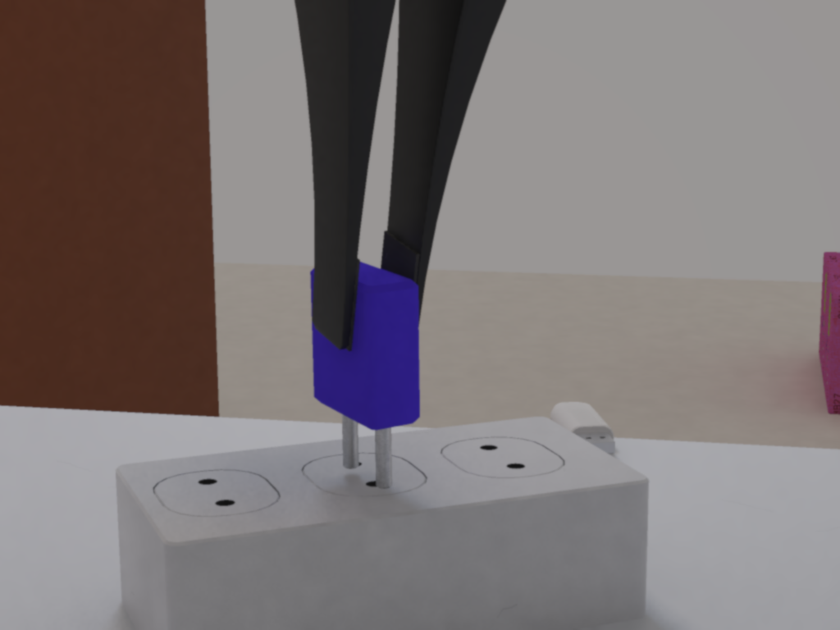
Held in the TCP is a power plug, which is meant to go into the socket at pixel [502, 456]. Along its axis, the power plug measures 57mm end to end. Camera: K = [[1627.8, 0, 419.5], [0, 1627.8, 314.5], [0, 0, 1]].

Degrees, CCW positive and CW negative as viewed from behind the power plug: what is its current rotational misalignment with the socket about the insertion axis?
9°

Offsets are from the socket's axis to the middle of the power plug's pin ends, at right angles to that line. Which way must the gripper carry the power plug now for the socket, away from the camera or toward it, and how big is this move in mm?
Away from the camera, 24 mm.

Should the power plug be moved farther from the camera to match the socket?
Yes

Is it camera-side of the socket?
Yes.

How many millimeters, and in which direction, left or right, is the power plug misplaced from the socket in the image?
38 mm, left
